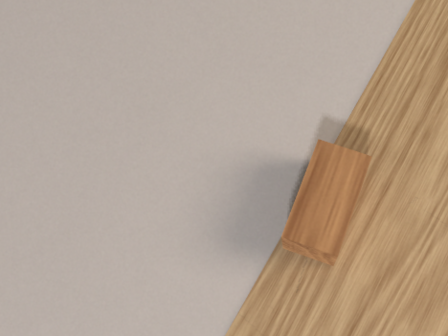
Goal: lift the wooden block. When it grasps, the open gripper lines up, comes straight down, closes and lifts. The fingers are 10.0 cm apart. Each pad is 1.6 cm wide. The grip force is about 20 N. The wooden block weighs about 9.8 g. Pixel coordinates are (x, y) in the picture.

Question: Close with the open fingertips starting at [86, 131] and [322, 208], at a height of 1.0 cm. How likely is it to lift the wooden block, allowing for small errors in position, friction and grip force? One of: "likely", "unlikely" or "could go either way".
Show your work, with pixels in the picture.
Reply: Way in: a finger hits the wooden block at [321, 219].
Answer: unlikely
